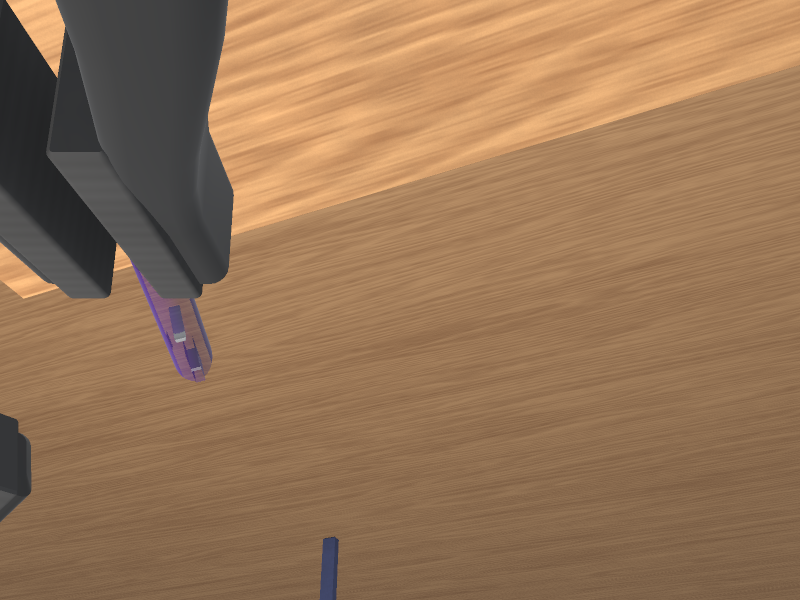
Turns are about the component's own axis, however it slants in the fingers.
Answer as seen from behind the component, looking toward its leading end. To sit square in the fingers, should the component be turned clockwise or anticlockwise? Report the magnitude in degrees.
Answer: 17.7° clockwise
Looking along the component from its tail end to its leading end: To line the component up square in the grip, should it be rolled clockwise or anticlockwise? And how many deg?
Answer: 17.7° clockwise
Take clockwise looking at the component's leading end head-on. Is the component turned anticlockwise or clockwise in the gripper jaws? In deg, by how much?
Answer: 17.7° clockwise
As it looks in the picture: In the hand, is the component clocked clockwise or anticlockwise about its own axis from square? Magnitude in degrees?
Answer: 17.7° anticlockwise
